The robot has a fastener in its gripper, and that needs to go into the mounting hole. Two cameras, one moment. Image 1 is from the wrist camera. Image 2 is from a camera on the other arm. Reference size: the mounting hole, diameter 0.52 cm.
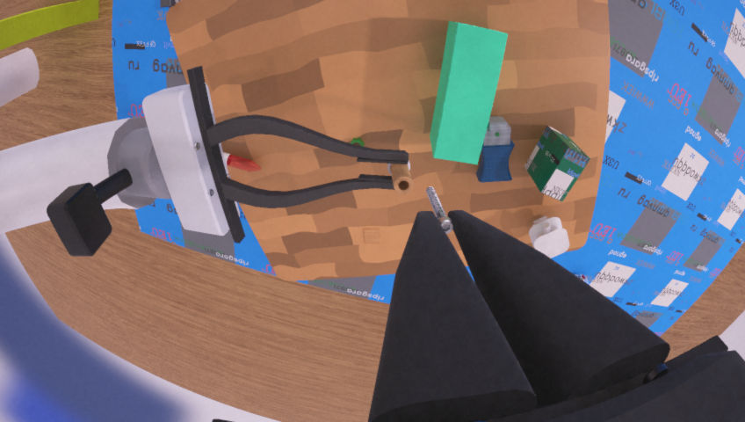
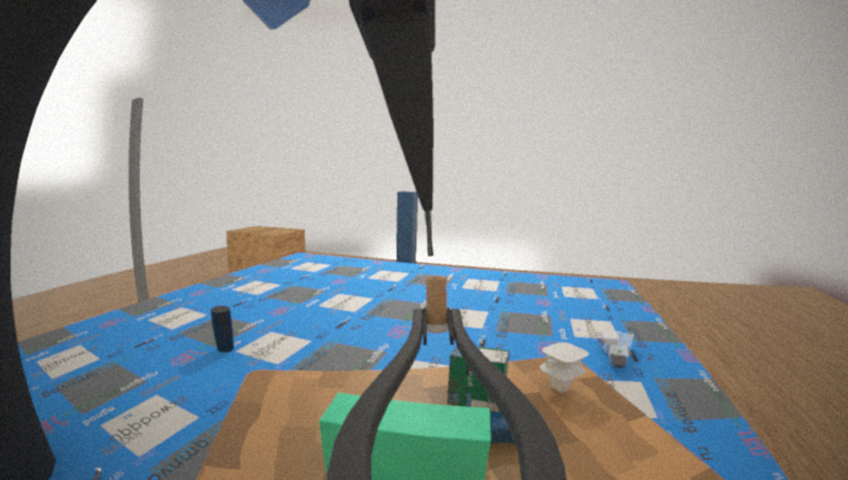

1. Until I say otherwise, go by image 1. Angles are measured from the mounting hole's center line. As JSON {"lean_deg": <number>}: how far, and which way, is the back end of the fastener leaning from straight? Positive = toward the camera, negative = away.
{"lean_deg": 2}
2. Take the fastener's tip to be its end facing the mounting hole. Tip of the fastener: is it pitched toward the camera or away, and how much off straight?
Away, 2°
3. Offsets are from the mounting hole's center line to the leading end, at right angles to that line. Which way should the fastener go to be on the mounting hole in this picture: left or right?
left
